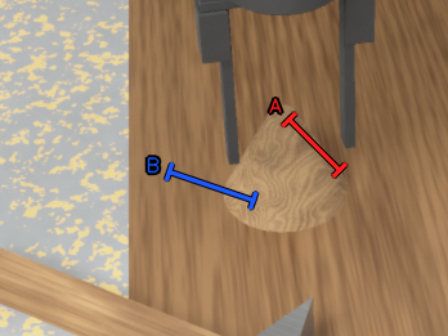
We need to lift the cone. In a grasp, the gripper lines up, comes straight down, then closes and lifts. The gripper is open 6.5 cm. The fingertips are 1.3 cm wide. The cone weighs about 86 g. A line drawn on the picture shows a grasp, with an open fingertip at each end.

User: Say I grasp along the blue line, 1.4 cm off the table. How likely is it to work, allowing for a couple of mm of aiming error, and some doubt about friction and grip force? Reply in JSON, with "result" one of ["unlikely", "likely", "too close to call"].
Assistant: {"result": "unlikely"}
